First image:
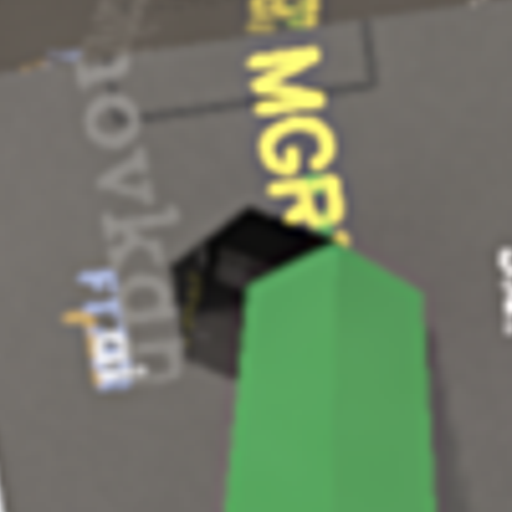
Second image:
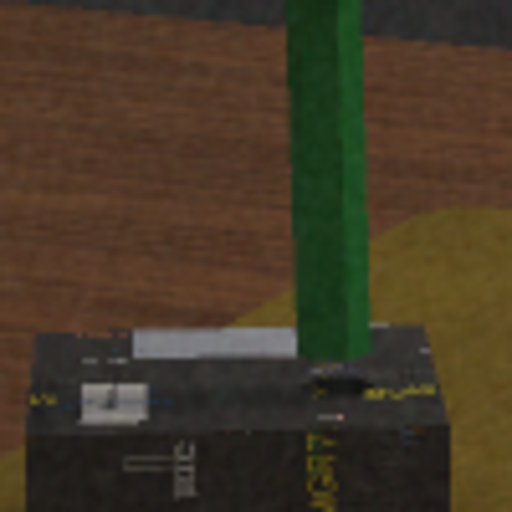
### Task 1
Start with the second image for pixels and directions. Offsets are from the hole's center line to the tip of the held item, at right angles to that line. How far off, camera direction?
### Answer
4 mm too close to the camera.
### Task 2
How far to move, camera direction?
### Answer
4 mm away from the camera.
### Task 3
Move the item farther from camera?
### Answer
Yes
